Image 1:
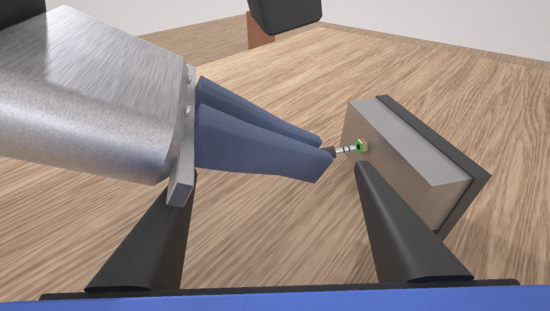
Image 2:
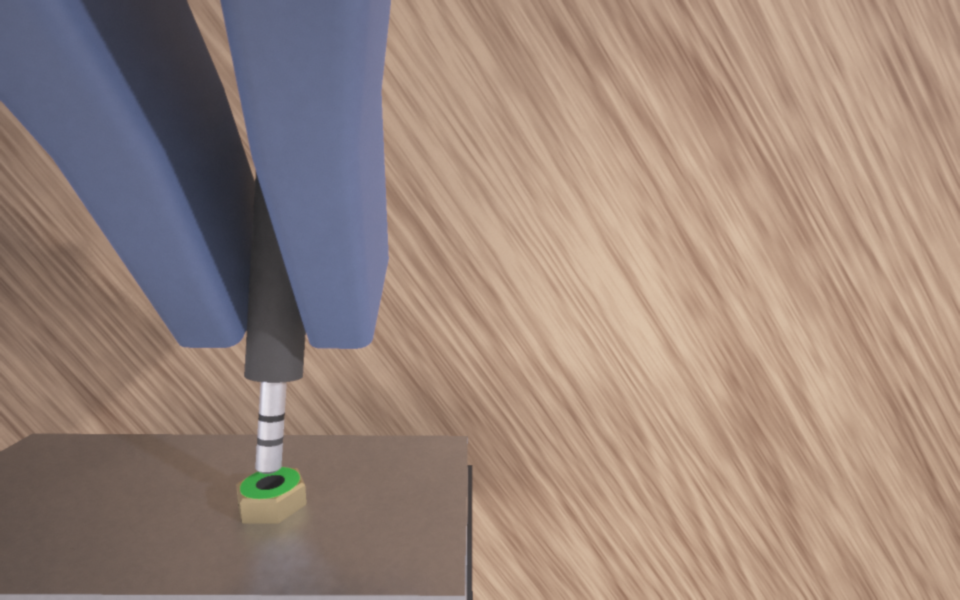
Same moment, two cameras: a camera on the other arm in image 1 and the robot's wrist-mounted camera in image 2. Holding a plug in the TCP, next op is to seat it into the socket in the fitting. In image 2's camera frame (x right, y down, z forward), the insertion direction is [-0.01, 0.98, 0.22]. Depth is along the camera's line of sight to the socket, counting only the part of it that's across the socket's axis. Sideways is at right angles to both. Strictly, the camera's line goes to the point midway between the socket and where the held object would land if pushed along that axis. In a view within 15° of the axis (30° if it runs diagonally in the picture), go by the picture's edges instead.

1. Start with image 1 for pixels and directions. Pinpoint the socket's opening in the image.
(358, 146)
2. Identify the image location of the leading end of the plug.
(355, 147)
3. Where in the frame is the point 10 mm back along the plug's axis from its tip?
(340, 150)
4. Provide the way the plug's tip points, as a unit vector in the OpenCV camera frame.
[0.98, -0.21, 0.02]
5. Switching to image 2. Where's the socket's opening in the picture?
(270, 482)
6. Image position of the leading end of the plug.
(268, 470)
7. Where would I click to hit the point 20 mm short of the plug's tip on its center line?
(276, 334)
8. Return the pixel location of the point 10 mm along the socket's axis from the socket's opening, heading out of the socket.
(264, 419)
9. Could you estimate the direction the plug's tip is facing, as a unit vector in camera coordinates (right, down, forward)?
[-0.09, 0.99, 0.08]
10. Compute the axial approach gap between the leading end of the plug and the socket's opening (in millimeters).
2.0
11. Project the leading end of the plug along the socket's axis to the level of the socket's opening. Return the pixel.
(269, 482)
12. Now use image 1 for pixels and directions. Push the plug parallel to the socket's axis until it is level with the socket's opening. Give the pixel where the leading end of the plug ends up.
(358, 146)
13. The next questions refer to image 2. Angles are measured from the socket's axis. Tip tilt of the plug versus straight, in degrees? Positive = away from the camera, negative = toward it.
-6°
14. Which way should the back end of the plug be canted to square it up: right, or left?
It should be canted left.
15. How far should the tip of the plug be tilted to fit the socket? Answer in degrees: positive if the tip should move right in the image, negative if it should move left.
+8°
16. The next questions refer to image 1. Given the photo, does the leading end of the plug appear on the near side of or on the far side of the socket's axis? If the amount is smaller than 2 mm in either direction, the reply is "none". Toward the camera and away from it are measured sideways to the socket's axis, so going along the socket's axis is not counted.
none
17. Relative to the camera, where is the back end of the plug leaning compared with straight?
Away from the camera
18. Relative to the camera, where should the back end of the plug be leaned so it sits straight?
Toward the camera
